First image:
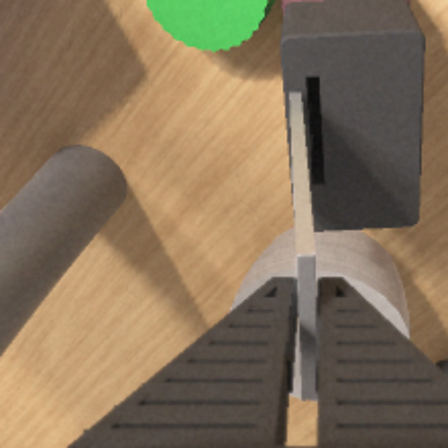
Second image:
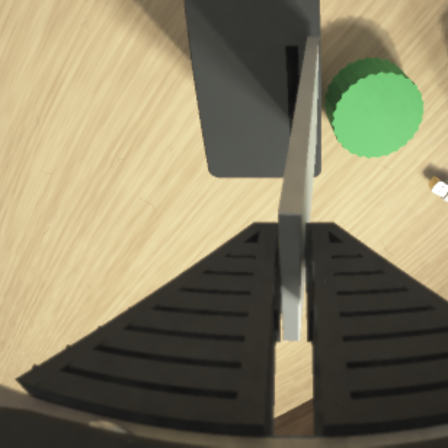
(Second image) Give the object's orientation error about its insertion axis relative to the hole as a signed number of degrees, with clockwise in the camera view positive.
2°
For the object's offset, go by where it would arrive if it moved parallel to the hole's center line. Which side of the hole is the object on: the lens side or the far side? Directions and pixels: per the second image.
the lens side
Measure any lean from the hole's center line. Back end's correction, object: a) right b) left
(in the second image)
a
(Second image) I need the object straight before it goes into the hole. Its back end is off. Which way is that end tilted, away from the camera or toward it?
Away from the camera.
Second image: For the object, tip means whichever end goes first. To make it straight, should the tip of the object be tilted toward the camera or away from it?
The tip should be tilted 2° away from the camera.
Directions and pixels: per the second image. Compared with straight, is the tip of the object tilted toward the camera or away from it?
The tip is tilted 2° toward the camera.
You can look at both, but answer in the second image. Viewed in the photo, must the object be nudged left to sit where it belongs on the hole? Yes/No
Yes
